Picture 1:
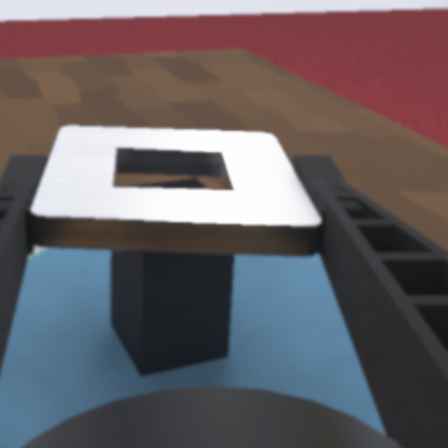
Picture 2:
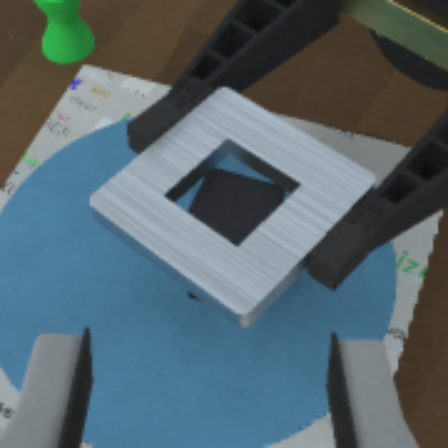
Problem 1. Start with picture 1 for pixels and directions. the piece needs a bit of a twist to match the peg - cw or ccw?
ccw
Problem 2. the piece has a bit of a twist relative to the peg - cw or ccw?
cw
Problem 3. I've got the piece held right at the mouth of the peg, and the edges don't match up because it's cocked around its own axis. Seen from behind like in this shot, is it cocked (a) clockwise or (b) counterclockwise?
a
